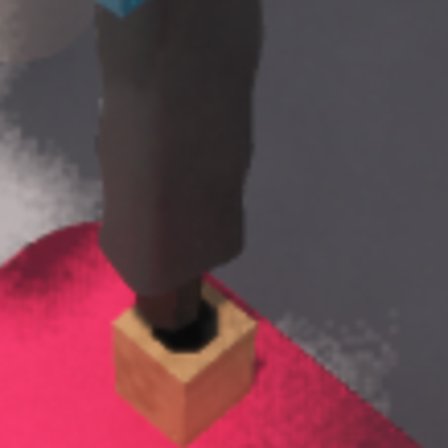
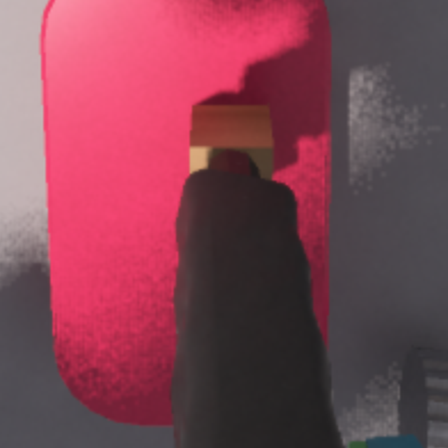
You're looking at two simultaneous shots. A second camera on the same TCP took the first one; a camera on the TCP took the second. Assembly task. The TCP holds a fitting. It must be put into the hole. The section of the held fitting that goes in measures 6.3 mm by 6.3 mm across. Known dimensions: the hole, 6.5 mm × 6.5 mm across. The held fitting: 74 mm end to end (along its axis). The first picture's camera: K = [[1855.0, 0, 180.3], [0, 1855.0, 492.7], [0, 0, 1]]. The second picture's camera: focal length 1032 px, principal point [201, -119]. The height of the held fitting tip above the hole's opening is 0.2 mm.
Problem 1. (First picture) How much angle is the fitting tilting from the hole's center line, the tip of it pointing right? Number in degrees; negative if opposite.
-1
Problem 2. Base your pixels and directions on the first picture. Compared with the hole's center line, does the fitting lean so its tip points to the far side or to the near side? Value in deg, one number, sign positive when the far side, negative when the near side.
-1
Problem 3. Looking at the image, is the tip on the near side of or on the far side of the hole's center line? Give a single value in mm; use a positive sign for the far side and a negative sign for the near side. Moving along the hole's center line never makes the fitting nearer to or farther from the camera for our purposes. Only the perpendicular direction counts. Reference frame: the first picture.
+2
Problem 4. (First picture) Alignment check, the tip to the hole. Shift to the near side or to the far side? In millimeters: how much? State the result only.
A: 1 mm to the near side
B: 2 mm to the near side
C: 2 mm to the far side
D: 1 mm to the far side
B
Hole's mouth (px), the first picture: [184, 323]
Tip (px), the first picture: [168, 308]
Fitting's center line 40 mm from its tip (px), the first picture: [180, 29]
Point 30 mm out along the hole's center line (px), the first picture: [188, 131]
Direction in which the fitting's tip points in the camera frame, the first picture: [-0.03, 0.50, 0.86]
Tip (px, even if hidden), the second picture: [231, 170]
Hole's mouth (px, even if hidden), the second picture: [231, 186]
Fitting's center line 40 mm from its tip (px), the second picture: [250, 382]
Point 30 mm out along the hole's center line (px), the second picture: [235, 334]
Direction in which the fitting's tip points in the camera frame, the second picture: [-0.01, -0.18, 0.98]
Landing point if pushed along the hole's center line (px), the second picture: [231, 169]
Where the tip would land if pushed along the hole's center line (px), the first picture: [168, 309]
